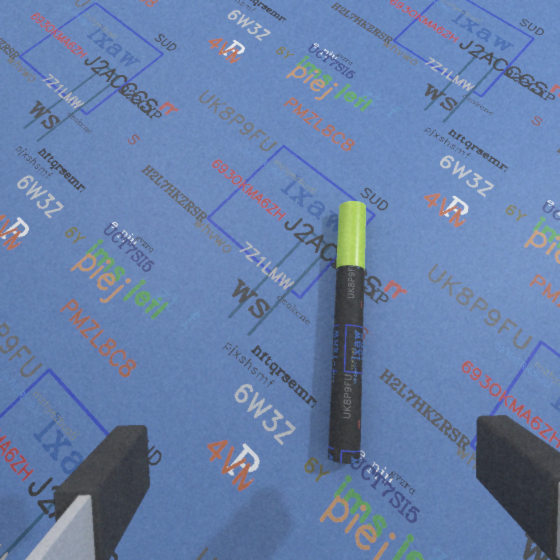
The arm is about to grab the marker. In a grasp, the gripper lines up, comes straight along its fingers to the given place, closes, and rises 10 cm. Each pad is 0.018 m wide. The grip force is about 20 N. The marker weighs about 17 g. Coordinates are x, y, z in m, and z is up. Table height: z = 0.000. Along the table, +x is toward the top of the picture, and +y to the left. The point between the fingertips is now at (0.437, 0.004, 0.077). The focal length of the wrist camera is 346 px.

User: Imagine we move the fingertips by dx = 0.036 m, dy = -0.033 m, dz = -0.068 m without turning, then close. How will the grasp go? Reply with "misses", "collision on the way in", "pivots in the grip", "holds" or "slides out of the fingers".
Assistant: holds
